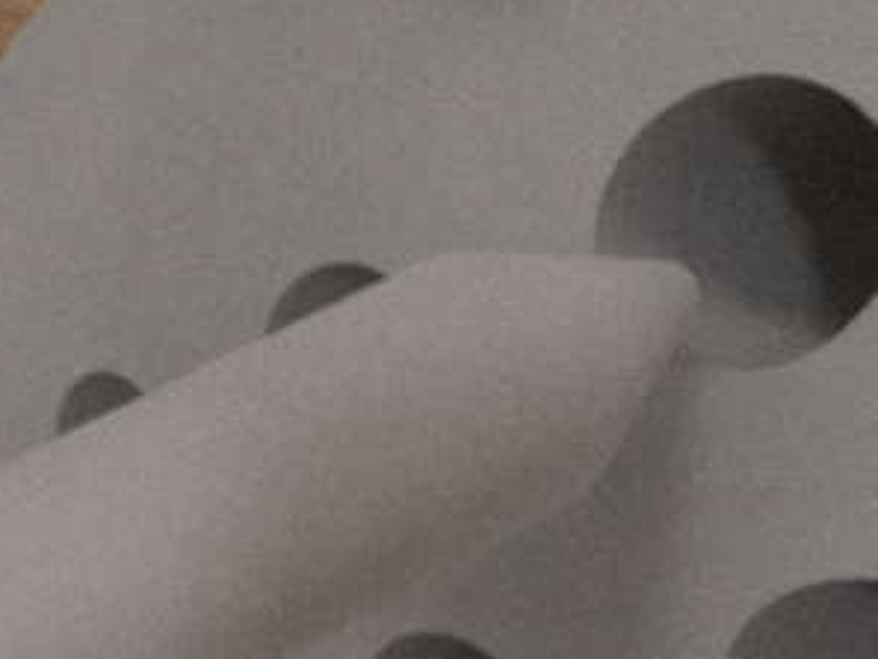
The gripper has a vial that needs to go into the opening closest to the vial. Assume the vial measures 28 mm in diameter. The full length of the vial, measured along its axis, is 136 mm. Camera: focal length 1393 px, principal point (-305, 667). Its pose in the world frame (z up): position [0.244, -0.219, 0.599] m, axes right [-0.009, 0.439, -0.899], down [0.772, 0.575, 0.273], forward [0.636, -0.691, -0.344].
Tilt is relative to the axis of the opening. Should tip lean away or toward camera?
away
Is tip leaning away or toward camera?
toward
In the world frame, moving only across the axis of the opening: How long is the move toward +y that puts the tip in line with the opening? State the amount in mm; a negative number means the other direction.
1.7
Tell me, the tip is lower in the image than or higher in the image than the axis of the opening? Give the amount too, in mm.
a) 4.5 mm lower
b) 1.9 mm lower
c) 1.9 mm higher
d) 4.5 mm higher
a
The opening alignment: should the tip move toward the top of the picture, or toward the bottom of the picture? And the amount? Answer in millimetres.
Up, 4.5 mm
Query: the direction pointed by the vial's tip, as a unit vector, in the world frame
[-0.20, -0.02, -0.98]
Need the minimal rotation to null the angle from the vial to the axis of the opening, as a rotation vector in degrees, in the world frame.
[1, -12, 0]
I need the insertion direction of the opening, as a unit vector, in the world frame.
[0.00, 0.00, -1.00]
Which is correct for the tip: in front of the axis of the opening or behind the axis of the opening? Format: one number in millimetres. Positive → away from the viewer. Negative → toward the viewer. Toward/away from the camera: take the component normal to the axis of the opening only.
5.5
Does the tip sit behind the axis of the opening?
Yes
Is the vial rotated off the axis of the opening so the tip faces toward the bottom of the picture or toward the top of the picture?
Up
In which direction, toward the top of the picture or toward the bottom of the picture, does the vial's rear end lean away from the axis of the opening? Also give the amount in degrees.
Down, 10 degrees
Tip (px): (666, 293)
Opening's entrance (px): (734, 229)
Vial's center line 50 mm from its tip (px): (289, 488)
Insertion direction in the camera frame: [0.90, -0.27, 0.34]
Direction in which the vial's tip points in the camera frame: [0.87, -0.43, 0.22]
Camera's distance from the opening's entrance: 18.0 cm
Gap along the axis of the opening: 3.3 mm
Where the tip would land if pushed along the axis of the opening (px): (687, 287)
